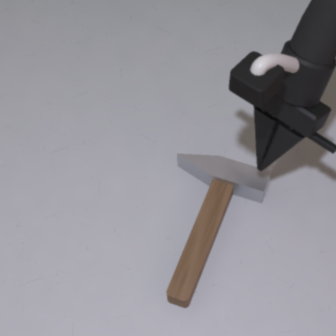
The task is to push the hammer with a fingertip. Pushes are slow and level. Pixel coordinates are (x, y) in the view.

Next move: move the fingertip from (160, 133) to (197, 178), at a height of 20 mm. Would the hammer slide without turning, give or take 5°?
No
